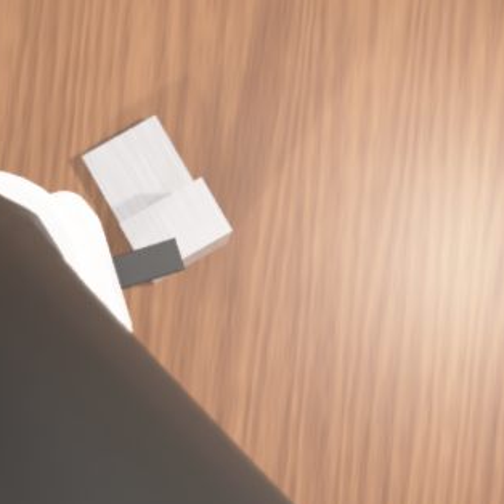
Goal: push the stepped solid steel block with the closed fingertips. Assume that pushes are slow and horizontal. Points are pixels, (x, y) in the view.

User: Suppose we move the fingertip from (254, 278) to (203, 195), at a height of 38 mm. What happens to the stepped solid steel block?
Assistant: It slides, and turns counterclockwise by about 25° (seen from above).
